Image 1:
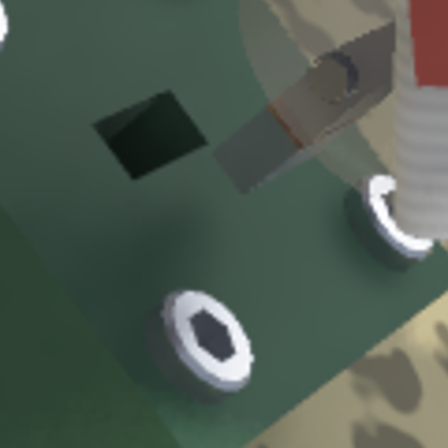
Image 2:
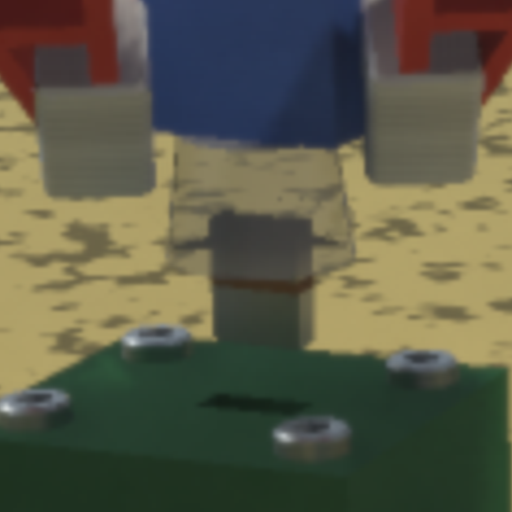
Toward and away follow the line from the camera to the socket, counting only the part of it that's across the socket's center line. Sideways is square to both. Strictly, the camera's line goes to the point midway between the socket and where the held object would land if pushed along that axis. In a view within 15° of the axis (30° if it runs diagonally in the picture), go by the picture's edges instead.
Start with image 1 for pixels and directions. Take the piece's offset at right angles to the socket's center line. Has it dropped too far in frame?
Yes

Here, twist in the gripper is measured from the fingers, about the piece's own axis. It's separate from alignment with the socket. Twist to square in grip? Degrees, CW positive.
-29°

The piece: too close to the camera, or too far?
Too far

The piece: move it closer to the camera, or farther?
Closer
